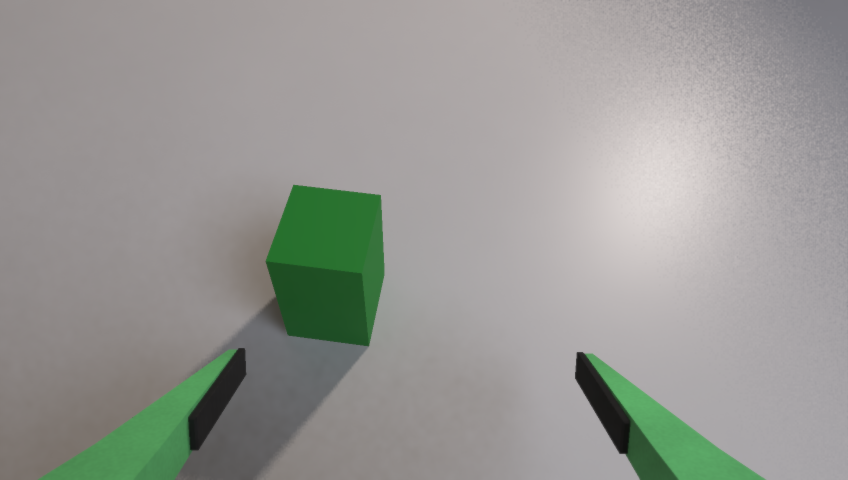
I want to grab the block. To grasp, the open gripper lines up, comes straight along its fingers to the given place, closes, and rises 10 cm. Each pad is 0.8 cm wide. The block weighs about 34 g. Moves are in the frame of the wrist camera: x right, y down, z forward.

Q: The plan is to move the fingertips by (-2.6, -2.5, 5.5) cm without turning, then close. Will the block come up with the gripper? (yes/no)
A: yes

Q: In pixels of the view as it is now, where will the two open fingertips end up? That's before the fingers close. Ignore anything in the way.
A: (216, 260) and (465, 264)

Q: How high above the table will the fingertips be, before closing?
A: 0.9 cm

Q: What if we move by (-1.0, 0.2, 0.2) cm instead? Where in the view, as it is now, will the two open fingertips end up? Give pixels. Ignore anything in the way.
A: (210, 368) and (535, 372)

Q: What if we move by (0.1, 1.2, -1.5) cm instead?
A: (232, 421) and (594, 425)

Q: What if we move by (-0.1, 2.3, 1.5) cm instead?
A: (257, 428) and (558, 431)

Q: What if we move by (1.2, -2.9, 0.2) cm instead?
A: (294, 253) and (618, 257)

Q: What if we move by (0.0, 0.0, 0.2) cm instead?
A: (247, 360) and (574, 363)

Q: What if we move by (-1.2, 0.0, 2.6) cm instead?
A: (232, 345) and (517, 348)
